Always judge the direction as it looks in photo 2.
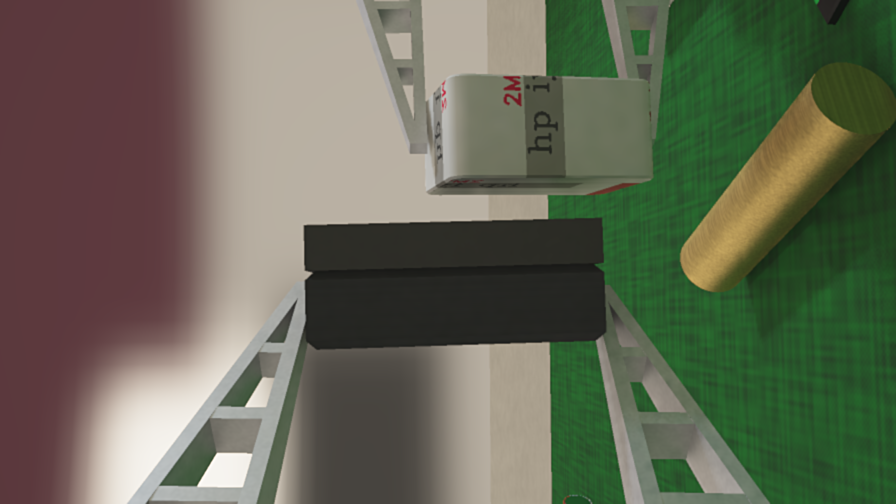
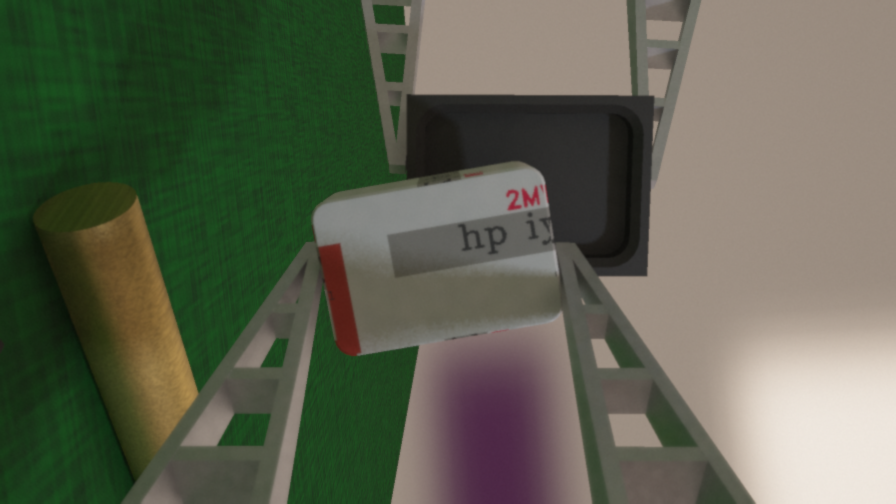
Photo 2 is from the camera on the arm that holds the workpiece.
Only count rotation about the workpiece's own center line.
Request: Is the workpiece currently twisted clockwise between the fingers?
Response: No
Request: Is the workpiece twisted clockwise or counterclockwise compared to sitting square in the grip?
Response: Counterclockwise
